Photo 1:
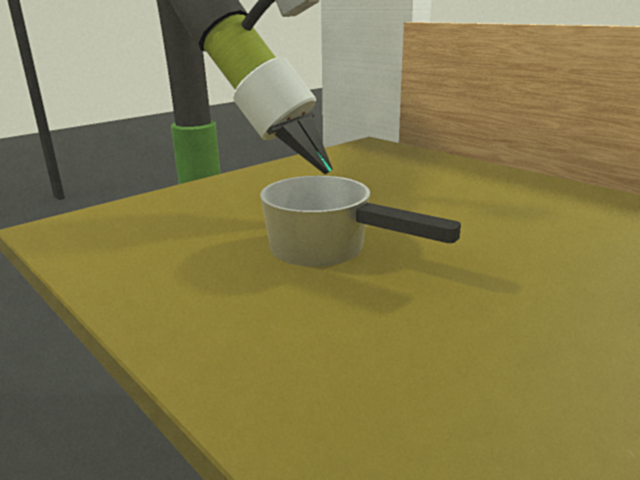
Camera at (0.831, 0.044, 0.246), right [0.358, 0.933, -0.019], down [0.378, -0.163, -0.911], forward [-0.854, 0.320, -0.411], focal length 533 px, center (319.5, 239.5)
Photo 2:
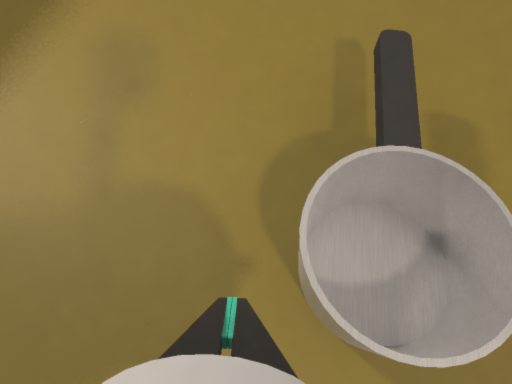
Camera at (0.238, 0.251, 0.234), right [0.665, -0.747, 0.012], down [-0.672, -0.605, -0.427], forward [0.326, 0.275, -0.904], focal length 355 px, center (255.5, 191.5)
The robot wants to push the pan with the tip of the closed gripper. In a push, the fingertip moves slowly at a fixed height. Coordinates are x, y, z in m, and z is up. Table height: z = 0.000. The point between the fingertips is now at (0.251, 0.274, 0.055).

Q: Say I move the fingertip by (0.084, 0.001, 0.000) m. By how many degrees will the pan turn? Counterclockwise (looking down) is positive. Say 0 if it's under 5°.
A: -24

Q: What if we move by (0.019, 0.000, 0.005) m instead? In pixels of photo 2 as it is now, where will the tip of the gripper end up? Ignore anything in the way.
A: (259, 270)

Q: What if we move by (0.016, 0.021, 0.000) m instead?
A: (224, 251)
